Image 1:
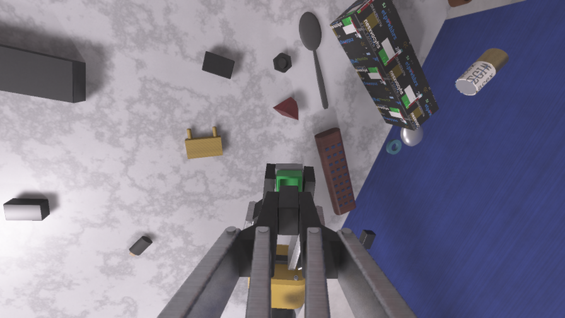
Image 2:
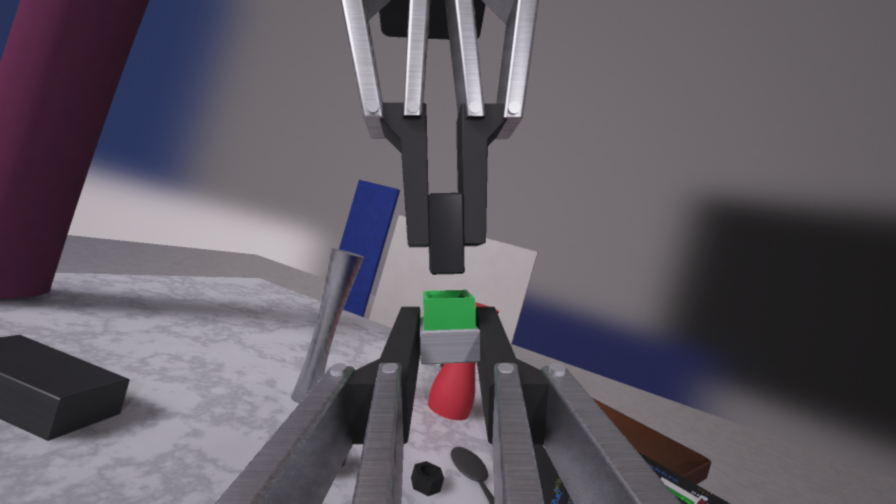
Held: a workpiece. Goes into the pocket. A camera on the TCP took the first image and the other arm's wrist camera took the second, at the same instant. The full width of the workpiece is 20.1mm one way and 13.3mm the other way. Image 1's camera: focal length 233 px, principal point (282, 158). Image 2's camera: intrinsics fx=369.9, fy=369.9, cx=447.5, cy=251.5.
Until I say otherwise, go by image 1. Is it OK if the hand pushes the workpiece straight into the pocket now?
Yes. It's lined up and straight, so guide it straight in.
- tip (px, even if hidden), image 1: (288, 197)
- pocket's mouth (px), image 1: (289, 191)
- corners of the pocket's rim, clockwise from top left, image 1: (279, 179), (298, 179), (297, 203), (280, 203)
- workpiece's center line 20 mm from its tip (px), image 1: (288, 212)
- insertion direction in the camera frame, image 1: [0.03, -0.34, 0.94]
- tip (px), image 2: (446, 272)
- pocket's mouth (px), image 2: (446, 294)
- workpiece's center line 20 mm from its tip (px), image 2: (444, 223)
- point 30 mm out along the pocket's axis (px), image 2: (445, 220)
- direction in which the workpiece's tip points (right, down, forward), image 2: [0.02, 1.00, 0.02]
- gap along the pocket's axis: 9 mm
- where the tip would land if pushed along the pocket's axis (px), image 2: (446, 294)
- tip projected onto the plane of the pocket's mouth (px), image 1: (288, 191)

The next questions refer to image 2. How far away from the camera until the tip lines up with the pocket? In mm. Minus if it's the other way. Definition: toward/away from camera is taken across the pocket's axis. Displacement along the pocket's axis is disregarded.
0
